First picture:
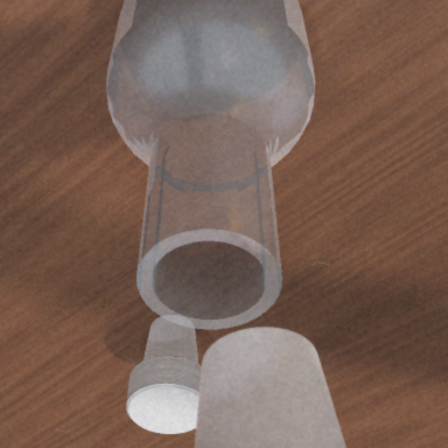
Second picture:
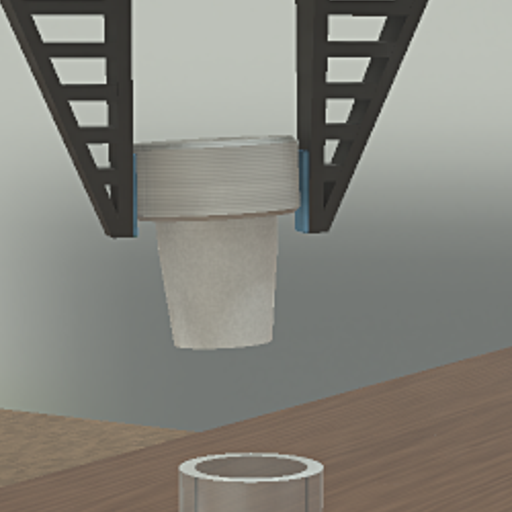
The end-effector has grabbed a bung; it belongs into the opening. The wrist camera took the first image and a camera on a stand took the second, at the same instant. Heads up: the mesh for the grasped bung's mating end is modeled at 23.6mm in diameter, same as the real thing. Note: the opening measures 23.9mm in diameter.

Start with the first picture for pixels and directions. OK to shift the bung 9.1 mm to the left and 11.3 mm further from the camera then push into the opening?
No. Tilt the bung's rear end 2 degrees to the left and 2 degrees nearer to the camera, pivoting on its leading end. Then make that move, and push it straight in.
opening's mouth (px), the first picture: x=209, y=282
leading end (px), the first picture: x=260, y=363
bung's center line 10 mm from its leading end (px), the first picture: x=265, y=419
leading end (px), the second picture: x=223, y=342
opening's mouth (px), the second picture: x=251, y=467
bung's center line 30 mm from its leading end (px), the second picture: x=214, y=188
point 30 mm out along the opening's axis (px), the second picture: x=250, y=322
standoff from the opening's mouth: 27.9 mm
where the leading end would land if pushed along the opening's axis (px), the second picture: x=224, y=480
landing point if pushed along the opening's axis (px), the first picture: x=252, y=242
